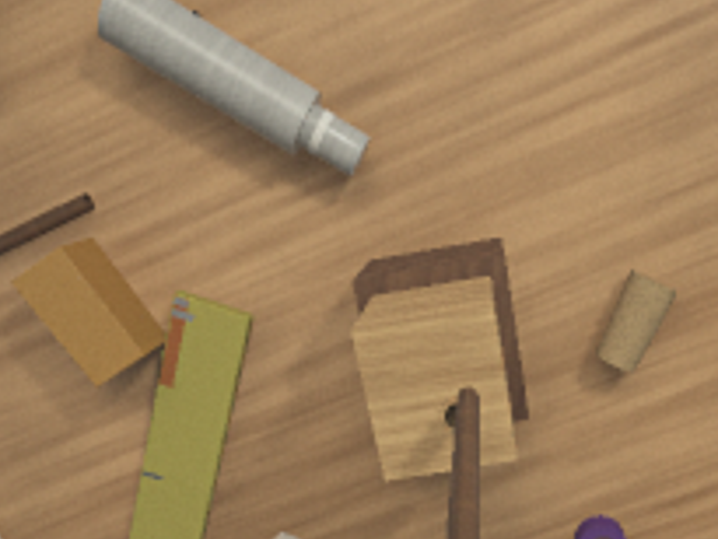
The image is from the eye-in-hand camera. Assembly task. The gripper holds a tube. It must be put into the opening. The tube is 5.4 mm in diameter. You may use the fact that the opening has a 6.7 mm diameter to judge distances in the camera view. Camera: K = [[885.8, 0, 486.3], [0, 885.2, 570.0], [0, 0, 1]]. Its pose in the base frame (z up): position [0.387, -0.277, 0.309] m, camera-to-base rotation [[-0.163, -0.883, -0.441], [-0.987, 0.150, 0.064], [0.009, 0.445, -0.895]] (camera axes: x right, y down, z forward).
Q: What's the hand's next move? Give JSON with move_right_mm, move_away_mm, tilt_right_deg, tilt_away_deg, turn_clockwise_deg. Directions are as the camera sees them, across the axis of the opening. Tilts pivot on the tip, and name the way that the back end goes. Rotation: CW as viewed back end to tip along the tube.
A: {"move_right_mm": -2.2, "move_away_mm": 6.1, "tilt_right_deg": 0, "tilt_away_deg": 0, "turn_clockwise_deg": 0}
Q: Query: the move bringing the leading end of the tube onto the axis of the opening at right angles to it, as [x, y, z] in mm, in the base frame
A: [-5.4, 3.5, 0.0]
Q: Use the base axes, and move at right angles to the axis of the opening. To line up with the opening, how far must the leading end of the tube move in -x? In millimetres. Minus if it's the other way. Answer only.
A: +5.4
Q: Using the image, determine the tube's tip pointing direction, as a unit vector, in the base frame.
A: [0.00, 0.00, -1.00]
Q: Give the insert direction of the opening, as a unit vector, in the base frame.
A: [0.00, 0.00, -1.00]
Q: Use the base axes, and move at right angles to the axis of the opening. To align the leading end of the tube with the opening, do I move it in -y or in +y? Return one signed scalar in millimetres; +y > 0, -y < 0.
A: +3.5
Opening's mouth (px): [458, 416]
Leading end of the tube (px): [468, 398]
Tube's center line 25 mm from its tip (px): [467, 429]
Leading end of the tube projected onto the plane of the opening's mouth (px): [468, 393]
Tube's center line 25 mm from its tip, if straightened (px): [467, 429]
